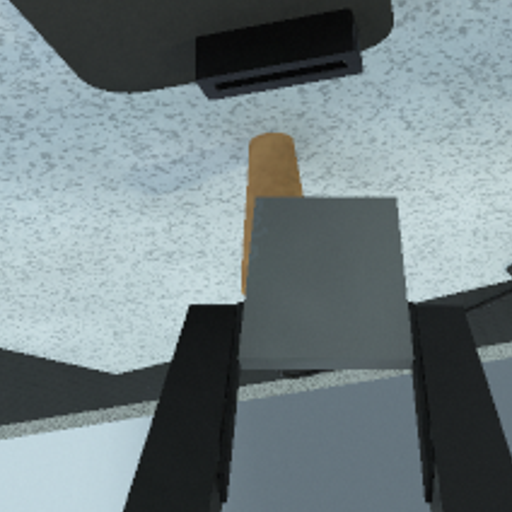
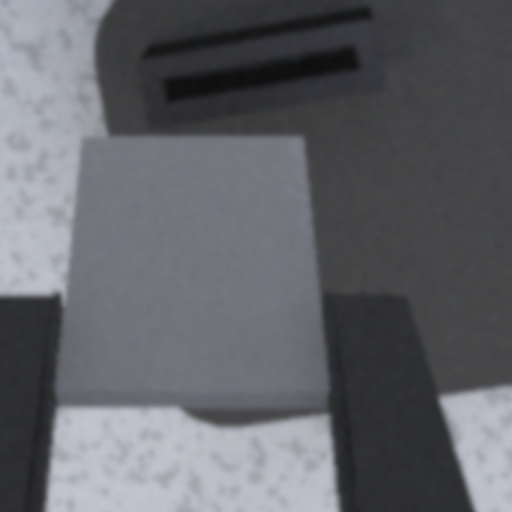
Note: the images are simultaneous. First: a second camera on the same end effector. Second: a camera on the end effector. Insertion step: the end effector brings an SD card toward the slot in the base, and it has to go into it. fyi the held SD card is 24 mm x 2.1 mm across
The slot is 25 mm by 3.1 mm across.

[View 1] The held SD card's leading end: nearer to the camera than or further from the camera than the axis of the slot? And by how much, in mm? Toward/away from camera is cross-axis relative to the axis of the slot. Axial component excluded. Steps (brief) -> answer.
View 1: leading end at (326, 201), slot at (280, 76)
View 2: leading end at (192, 142), slot at (260, 75)
Let g be the gap along the axis, d the offset away from view 1's camera, and s the offset to the right in view 1
s ≈ 6.2 mm
In view 1 it looks 21.5 mm out along the axis: 0.88 g + 0.48 d - 0.01 s = 21.5
In view 2 it looks 8.4 mm out along the axis: 0.23 g - 0.95 d + 0.2 s = 8.4
Solving: g = 25.3 mm, d = -1.4 mm
So: Nearer, 1.4 mm
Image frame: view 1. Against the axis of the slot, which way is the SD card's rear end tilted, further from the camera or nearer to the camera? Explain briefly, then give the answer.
If it were straight, the SD card would be seen about 69° from end-on
It's seen about 42° from end-on
Its rear end leans 69 - 42 = 27° nearer to the camera, so its leading end points further from the camera
So: Nearer
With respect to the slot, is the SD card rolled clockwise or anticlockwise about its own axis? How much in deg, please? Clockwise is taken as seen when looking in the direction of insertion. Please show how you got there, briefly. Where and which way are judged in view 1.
Across its leading end, its midline runs from (255, 201) to (396, 201)
Matched to the slot, that would run from (257, 212) to (395, 189)
So it's rolled about 12° clockwise
So: Clockwise, 12 degrees
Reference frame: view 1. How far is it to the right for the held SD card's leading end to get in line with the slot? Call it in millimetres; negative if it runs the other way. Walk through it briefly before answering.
Leading end at (326, 201), slot at (280, 76)
Gap along the axis ≈ 25.4 mm
Pushed straight in, it lands at (313, 70)
Its miss has a component of 33.1 px to the right
Scale that way ≈ 5.3 px/mm
Offset = 33.1 / 5.3 = 6.2 mm
So: -6.2
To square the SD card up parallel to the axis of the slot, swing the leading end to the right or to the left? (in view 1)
Left
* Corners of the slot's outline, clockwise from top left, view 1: (214, 84), (343, 61), (346, 68), (219, 91)
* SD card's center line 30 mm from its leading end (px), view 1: (326, 352)
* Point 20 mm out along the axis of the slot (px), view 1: (287, 177)
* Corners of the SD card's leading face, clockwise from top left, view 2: (81, 134), (302, 134), (302, 149), (82, 149)
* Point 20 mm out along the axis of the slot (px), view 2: (251, 116)
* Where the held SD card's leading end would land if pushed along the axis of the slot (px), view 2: (211, 86)
